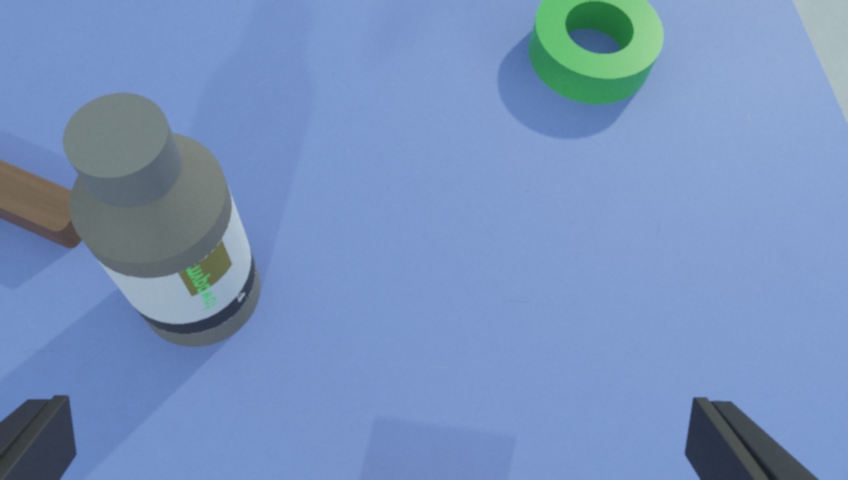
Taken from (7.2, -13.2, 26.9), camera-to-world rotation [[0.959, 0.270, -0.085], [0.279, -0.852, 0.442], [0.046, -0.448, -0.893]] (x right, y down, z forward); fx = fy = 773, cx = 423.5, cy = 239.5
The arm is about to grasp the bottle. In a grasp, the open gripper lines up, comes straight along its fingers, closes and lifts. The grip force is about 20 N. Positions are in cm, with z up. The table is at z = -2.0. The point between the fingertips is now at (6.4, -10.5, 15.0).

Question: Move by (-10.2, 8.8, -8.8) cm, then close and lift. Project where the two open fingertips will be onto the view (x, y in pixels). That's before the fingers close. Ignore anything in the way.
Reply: (10, 128) and (310, 133)

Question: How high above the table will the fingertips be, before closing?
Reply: 8.2 cm

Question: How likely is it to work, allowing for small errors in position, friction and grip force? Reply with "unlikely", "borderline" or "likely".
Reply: likely

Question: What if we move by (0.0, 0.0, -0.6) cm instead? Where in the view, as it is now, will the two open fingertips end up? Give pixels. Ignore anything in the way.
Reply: (89, 433) and (675, 434)

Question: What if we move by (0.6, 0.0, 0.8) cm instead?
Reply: (93, 423) and (746, 424)

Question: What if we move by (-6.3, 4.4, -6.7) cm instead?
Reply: (22, 252) and (384, 256)
